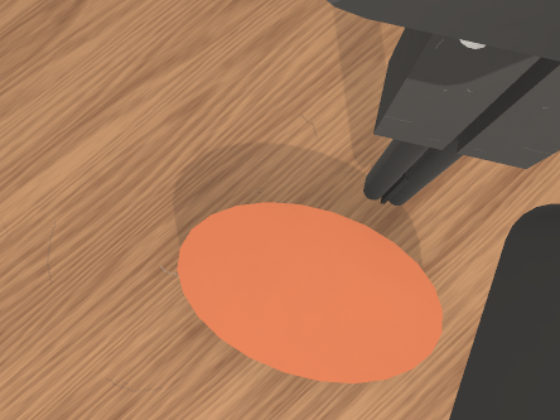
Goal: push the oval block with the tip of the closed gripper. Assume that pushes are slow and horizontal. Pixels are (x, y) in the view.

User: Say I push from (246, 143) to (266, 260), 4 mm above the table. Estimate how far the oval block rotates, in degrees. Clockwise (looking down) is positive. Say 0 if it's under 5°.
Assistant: -12
